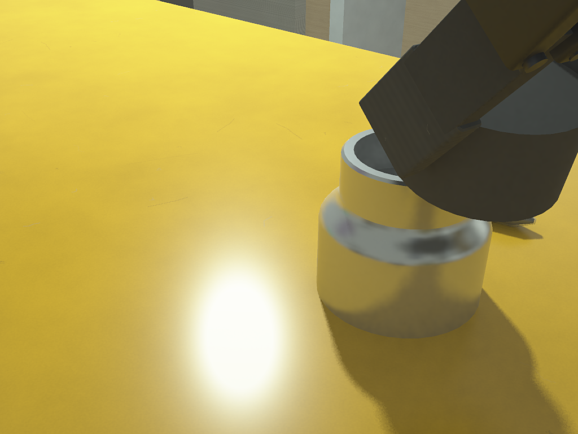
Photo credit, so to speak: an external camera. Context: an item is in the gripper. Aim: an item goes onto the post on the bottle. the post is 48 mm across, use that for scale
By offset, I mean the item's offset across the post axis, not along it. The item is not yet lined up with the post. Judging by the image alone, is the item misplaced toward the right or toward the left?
Toward the right

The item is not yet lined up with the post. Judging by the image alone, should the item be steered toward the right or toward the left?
Toward the left

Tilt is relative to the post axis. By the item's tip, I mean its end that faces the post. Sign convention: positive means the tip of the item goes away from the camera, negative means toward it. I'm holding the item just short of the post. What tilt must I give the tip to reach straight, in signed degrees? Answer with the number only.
-9

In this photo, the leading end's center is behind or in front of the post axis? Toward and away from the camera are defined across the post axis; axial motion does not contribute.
in front

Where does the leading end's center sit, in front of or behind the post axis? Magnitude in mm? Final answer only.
in front, 17.5 mm

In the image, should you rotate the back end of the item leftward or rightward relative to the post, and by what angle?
Leftward, 6°
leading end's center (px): (475, 167)
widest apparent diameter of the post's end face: 137 px
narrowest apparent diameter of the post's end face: 56 px
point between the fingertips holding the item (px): (459, 116)
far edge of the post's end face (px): (417, 126)
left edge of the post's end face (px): (345, 144)
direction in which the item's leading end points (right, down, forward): [-0.06, 0.75, 0.65]
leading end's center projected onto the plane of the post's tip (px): (473, 182)
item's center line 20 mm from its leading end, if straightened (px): (485, 106)
